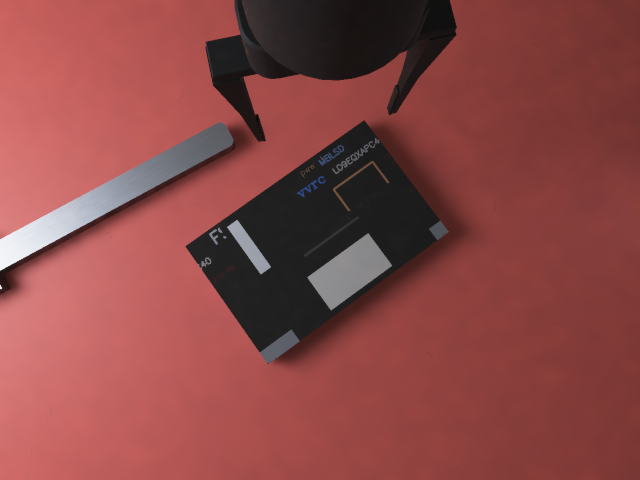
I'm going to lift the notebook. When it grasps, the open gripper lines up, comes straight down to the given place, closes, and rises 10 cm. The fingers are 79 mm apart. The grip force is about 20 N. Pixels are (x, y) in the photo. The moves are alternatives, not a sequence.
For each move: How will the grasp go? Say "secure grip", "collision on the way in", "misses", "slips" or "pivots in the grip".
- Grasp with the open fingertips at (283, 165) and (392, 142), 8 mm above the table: slips
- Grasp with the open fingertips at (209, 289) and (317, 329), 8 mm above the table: collision on the way in
